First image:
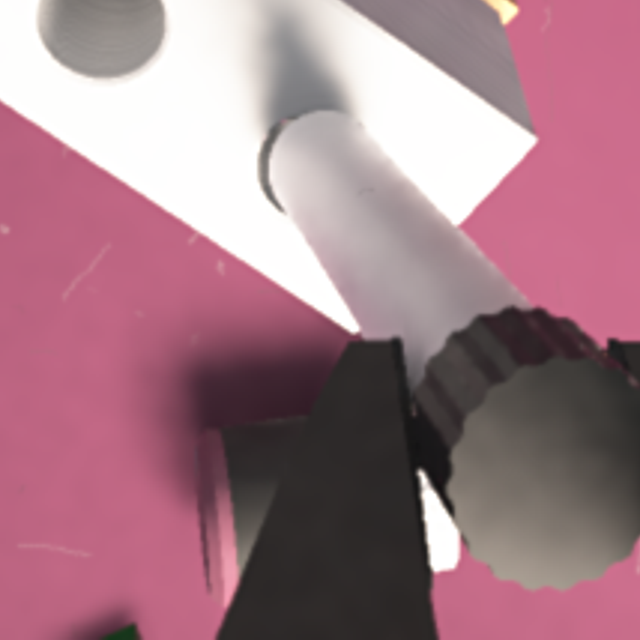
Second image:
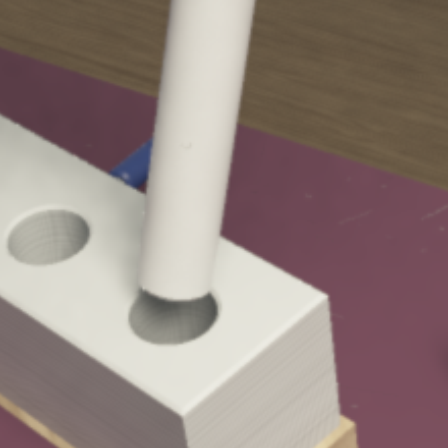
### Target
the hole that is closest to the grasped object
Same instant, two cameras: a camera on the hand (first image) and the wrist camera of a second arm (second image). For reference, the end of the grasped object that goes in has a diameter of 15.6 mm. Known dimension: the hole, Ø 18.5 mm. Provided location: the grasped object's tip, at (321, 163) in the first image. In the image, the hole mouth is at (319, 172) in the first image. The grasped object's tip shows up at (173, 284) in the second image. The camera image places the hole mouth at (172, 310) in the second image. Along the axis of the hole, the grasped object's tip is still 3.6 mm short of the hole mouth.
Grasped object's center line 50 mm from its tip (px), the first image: (429, 304)
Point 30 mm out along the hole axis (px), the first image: (324, 312)
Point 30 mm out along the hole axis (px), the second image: (152, 199)
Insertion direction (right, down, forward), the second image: [0.19, 0.75, 0.64]
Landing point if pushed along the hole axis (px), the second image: (175, 297)
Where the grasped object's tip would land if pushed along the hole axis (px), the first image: (321, 149)
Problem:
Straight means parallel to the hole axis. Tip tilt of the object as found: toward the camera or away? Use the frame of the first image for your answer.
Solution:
As found, the tip is tilted 15.9° away from the camera.
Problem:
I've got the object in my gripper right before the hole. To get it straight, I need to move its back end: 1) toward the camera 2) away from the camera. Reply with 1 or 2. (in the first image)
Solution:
2
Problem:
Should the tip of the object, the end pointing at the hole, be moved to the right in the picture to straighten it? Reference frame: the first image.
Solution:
Yes
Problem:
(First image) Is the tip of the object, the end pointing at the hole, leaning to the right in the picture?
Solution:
No
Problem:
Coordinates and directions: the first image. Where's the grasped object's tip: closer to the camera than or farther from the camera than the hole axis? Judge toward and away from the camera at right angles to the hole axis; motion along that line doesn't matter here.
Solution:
Closer
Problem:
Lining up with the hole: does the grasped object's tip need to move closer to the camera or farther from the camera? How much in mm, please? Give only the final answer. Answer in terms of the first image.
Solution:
Farther, 3.8 mm
